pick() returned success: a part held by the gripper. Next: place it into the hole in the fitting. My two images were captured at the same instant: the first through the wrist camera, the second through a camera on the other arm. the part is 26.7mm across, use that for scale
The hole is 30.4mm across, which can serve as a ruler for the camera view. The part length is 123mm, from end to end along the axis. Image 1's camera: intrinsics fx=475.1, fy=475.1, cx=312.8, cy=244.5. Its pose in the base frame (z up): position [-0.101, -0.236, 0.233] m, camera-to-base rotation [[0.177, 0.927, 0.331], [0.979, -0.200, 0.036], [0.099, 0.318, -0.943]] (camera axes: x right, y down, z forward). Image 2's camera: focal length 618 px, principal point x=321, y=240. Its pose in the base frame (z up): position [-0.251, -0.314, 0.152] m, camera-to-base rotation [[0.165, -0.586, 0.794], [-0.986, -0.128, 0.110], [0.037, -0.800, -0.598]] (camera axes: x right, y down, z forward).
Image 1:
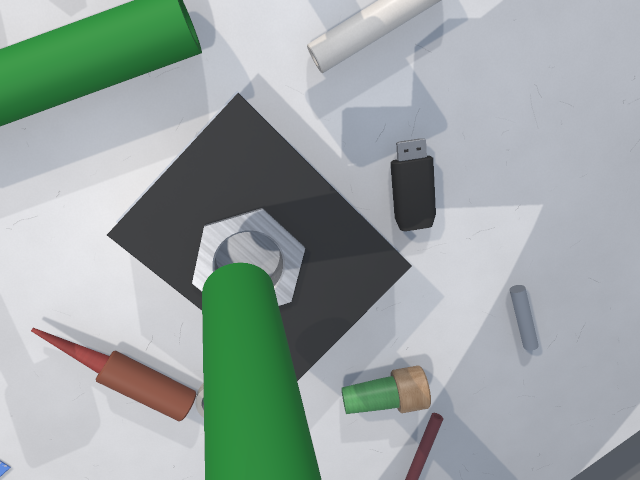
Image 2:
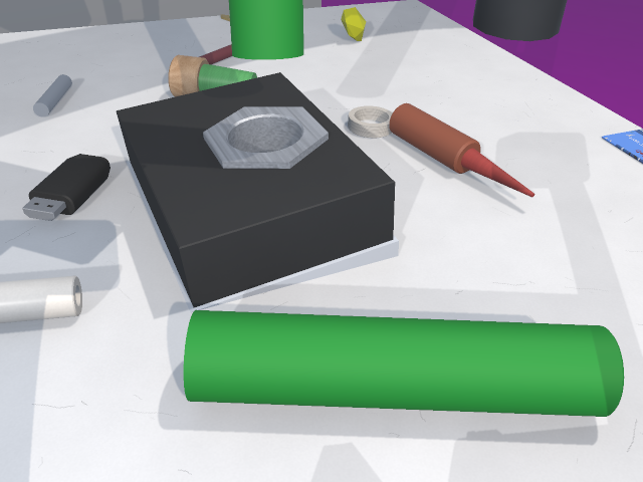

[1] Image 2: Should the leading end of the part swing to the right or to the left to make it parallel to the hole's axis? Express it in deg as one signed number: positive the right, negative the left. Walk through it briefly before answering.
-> Leading end at x=268, y=54
10 mm back along its center line: x=267, y=26
If it were straight, that would be at x=265, y=27
The difference has a component of 1.9 px to the right
At about 2.75 px/mm, that's 1.9 / 2.75 = 0.7 mm
Its tail end leans asin(0.7 / 10) = 4° that way, so its leading end points to the left
So: 4
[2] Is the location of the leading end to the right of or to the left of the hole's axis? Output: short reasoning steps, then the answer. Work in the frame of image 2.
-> Leading end at x=268, y=54, hole at x=264, y=132
Gap along the axis ≈ 33.5 mm
Pushed straight in, it lands at x=276, y=134
Its miss has a component of 11.4 px to the right
Scale that way ≈ 2.46 px/mm
Offset = 11.4 / 2.46 = 4.6 mm
So: Right
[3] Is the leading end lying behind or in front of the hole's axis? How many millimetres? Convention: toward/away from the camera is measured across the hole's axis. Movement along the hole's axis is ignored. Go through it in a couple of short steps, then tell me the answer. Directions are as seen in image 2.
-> Image 2: leading end at x=268, y=54, hole at x=264, y=132
Image 1: leading end at x=238, y=293, hole at x=249, y=265
Let g be the gap along the axis, d the offset away from image 2's camera, and s the offset to the right in image 2
s ≈ 4.6 mm
In image 2 it looks 28.3 mm out along the axis: 0.88 g + 0.48 d = 28.3
In image 1 it looks 9.7 mm out along the axis: 0.3 g + 0.88 d + 0.37 s = 9.7
Solving: g = 33.4 mm, d = -2.3 mm
So: In front, 2.3 mm
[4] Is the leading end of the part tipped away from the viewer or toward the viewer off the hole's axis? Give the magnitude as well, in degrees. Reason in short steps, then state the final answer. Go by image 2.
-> Leading end at x=268, y=54
10 mm back along its center line: x=267, y=26
If it were straight, that would be at x=265, y=27
The difference has a component of 2.4 px away from the viewer
At about 0.98 px/mm, that's 2.4 / 0.98 = 2.4 mm
Its tail end leans asin(2.4 / 10) = 14° that way, so its leading end points toward the viewer
So: Toward, 14°
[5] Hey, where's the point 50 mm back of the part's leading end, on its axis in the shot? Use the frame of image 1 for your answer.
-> x=251, y=393
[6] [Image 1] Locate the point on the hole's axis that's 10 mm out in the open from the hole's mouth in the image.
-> x=250, y=272
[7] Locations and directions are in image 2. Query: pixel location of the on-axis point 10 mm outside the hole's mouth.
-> x=262, y=110
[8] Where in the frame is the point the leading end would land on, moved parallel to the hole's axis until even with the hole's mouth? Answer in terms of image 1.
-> x=237, y=266
